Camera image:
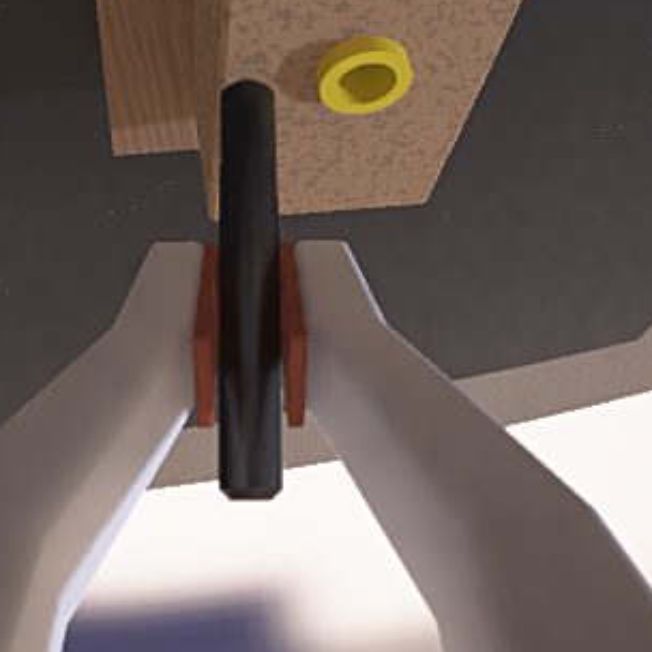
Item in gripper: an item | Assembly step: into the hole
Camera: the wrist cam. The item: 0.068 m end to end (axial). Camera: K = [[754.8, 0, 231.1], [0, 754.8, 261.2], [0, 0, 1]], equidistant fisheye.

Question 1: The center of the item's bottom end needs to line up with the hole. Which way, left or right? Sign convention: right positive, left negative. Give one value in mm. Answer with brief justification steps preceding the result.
Tip at (247, 88), hole at (366, 84)
Gap along the axis ≈ 0.7 mm
Pushed straight in, it lands at (246, 85)
Its miss has a component of 116.5 px left
Scale that way ≈ 5.68 px/mm
Offset = 116.5 / 5.68 = 20.5 mm
Answer: 20.5
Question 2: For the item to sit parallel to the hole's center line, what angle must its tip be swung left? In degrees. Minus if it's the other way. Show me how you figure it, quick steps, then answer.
Tip at (247, 88)
50 mm back along its center line: (250, 378)
If it were straight, that would be at (298, 362)
The difference has a component of 54.9 px left
At about 6.93 px/mm, that's 54.9 / 6.93 = 7.9 mm
Its tail end leans asin(7.9 / 50) = 9° that way, so its tip points right
Answer: 9
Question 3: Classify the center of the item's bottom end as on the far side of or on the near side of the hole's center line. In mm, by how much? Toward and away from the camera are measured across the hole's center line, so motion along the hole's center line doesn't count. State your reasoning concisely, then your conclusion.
Tip at (247, 88), hole at (366, 84)
Gap along the axis ≈ 0.7 mm
Pushed straight in, it lands at (246, 85)
Its miss has a component of 27.9 px to the near side
Scale that way ≈ 3.6 px/mm
Offset = 27.9 / 3.6 = 7.7 mm
Answer: near side, 7.7 mm
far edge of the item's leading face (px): (251, 97)
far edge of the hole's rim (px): (369, 102)
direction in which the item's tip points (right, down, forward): [0.00, -0.94, 0.35]
